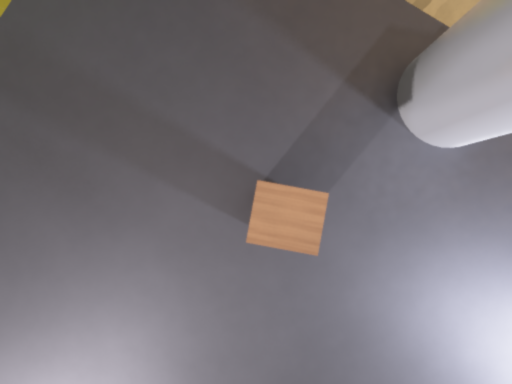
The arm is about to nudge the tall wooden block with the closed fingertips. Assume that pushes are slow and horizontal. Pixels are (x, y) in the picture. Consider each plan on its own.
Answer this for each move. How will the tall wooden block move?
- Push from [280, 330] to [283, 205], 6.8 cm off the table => It starts to tip over.
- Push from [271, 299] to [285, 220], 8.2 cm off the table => It starts to tip over.
